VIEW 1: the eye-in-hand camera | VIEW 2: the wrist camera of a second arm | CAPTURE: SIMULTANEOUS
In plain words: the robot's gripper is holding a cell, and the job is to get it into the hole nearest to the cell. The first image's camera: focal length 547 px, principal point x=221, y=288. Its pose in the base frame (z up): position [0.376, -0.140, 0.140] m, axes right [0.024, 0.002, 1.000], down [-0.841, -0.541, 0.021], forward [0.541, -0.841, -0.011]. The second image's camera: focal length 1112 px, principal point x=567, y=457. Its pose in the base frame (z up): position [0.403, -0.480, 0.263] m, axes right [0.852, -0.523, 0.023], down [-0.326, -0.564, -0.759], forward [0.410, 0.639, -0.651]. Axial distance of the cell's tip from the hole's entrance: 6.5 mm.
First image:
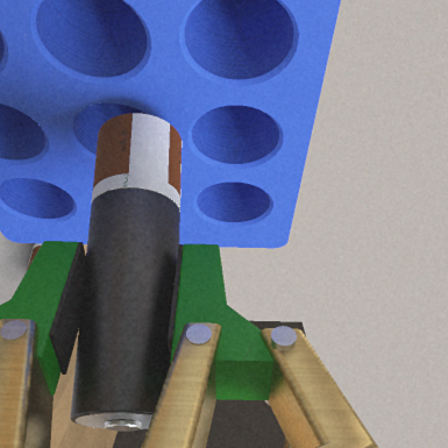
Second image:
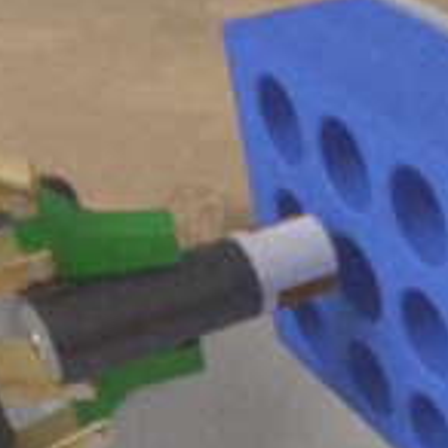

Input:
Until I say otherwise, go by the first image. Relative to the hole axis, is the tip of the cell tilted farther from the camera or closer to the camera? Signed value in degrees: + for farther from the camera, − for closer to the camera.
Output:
-1
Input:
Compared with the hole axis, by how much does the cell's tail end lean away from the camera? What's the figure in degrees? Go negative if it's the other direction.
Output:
1
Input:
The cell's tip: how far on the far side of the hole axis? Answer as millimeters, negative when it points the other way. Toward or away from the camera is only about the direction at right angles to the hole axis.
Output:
-8.3
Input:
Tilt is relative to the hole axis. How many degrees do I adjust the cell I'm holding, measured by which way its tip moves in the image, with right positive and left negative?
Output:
2°
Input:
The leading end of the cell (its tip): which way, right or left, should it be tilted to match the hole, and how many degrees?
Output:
Right, 2°
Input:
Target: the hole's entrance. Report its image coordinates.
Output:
x=117, y=137
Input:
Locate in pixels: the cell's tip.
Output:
x=140, y=140
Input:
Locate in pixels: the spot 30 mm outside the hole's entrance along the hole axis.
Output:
x=104, y=234
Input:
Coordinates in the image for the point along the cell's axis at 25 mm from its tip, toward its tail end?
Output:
x=135, y=227
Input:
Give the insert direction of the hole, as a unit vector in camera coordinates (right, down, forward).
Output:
[0.02, -0.91, 0.42]
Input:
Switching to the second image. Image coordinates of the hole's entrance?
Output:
x=355, y=280
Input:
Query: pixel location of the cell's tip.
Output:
x=316, y=252
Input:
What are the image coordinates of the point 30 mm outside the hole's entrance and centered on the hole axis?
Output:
x=249, y=319
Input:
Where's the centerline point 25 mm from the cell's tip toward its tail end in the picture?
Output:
x=226, y=281
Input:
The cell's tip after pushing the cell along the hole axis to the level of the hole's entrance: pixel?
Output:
x=339, y=244
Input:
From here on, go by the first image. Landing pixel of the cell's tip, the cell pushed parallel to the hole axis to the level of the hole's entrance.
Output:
x=142, y=120
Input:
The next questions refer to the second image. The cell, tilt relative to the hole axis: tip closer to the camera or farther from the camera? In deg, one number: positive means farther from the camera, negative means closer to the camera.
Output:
2
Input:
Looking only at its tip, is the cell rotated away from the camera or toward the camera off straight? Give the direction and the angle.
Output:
Away from the camera, 2°
